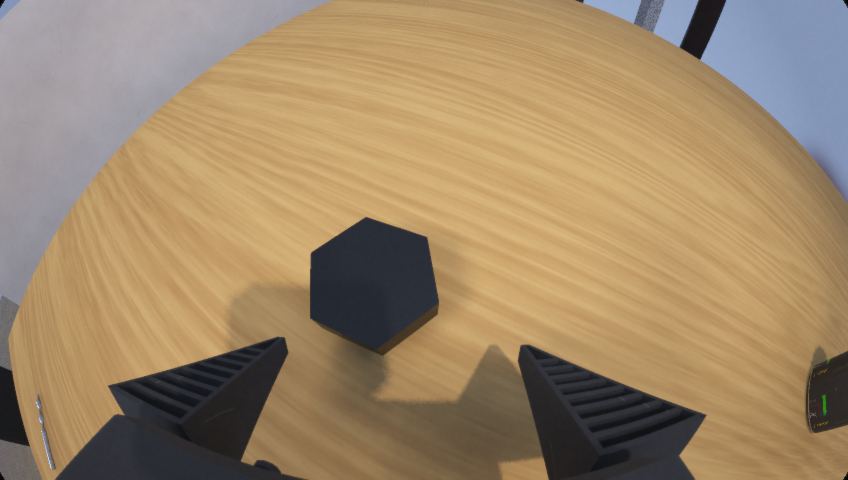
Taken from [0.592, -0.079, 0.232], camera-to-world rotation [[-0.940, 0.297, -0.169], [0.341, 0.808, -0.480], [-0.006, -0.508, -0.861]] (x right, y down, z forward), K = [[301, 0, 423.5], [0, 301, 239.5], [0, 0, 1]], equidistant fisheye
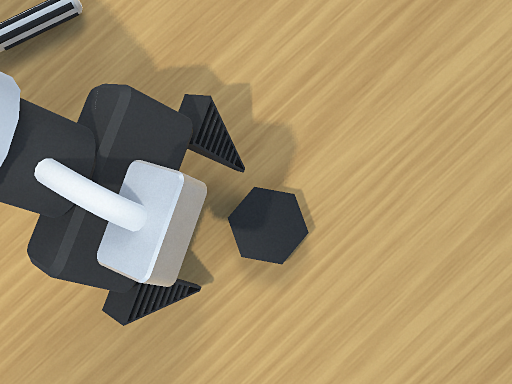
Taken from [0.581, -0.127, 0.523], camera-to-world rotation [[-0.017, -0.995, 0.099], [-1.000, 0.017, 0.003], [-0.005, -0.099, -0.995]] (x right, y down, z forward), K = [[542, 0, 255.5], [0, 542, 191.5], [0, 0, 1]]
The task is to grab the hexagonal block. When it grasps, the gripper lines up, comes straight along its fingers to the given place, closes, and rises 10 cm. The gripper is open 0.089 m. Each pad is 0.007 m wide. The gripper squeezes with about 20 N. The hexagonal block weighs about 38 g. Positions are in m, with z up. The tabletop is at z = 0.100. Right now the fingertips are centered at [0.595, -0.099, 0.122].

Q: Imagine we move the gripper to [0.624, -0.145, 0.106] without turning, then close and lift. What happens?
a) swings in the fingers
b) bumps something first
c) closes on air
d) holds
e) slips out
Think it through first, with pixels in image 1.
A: Open fingertips: [237, 277] and [405, 286]
Their height above the table: 0.006 m
Way in: a finger hits the hexagonal block at [407, 312].
Answer: b

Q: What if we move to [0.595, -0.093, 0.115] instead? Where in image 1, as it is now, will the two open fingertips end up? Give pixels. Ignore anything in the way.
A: [296, 360] and [519, 367]
